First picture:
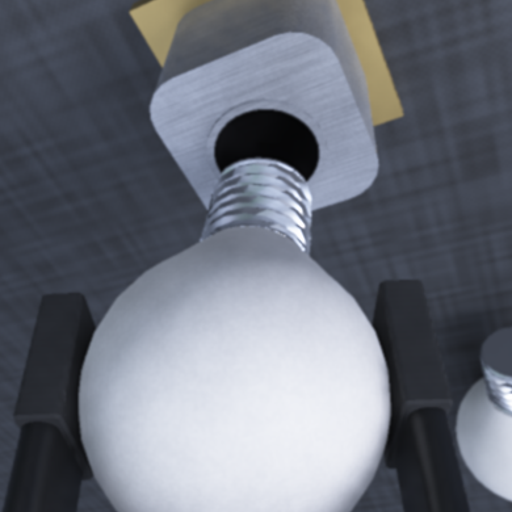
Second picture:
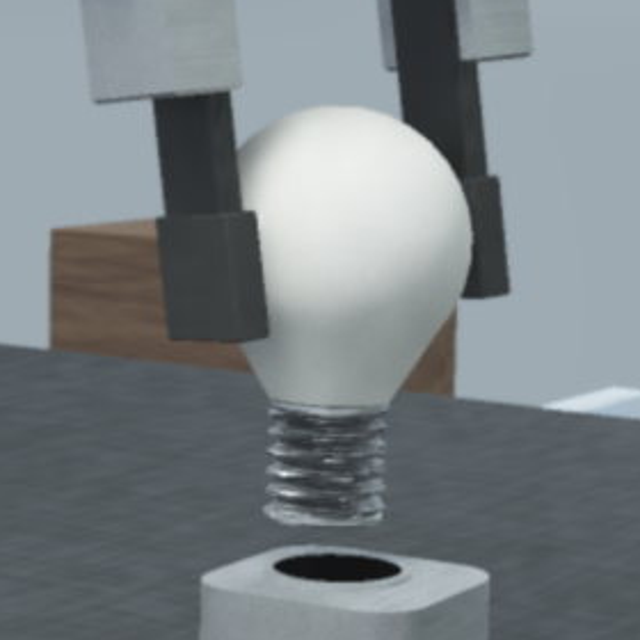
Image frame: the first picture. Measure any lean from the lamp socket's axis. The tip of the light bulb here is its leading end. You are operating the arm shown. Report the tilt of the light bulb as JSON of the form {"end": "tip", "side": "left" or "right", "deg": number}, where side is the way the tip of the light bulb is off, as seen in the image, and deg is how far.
{"end": "tip", "side": "right", "deg": 2}

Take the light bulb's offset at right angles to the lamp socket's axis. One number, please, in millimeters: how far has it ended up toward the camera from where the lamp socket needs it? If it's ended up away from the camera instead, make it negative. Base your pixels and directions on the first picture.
-6.4 mm

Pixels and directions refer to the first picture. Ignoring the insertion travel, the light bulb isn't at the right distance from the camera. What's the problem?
It's too far from the camera.

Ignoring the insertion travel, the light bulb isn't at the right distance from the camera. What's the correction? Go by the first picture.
Bring it closer to the camera.
